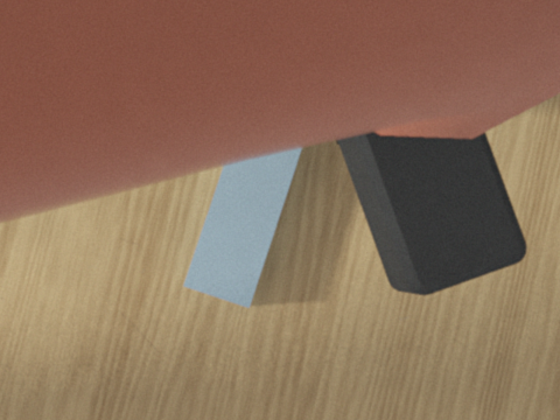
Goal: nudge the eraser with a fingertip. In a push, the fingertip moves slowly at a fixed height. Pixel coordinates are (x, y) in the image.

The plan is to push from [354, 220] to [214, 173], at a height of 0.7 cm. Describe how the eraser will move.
It slides, and turns counterclockwise by about 55° (seen from above).
